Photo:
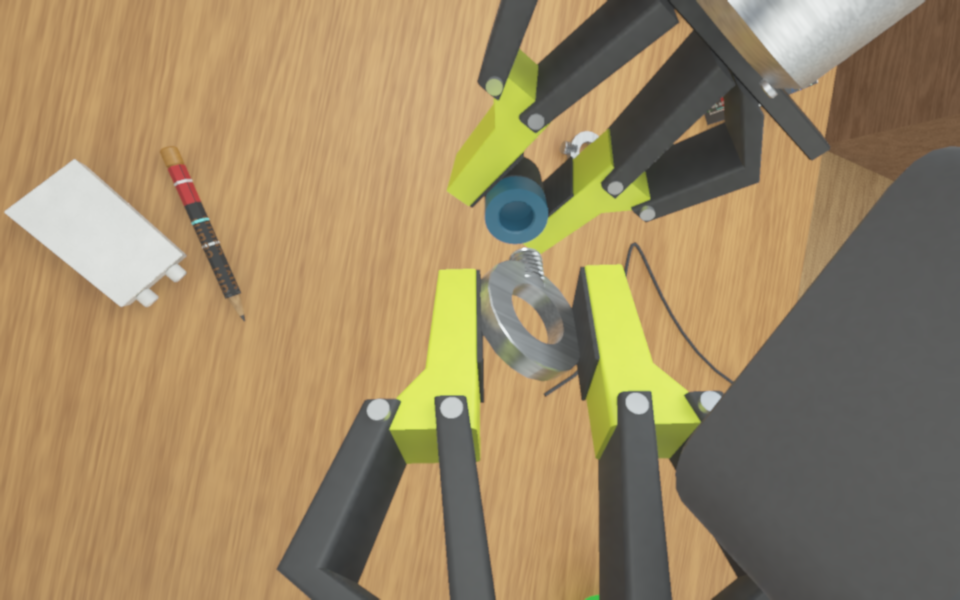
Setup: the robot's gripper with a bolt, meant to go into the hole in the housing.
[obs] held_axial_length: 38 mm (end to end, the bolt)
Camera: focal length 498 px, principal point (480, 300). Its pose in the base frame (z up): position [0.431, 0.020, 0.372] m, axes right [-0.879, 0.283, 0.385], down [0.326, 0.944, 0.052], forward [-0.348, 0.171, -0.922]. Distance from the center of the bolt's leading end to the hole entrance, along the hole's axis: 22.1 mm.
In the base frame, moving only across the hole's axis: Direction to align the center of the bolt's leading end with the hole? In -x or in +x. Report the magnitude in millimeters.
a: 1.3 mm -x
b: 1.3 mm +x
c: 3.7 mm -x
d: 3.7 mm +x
b
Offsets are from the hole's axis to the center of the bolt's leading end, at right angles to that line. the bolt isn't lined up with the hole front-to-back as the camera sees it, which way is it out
back, away from the camera
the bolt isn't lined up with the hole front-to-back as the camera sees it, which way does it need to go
forward, toward the camera
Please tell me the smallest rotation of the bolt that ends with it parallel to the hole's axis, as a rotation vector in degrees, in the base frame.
[8, -2, -4]
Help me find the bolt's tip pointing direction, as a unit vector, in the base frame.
[-0.47, -0.61, -0.64]
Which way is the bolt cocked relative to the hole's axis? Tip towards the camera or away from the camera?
towards
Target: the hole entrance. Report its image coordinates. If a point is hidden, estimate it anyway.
(516, 217)
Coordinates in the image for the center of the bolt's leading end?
(525, 259)
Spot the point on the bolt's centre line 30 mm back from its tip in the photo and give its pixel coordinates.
(532, 344)
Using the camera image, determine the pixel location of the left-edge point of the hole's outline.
(499, 219)
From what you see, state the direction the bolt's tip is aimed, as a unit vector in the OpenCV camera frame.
[-0.01, -0.76, 0.65]
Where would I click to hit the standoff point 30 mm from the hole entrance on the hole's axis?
(521, 274)
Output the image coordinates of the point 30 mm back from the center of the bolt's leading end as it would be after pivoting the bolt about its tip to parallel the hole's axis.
(532, 331)
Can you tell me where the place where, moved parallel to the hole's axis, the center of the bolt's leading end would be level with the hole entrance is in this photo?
(520, 219)
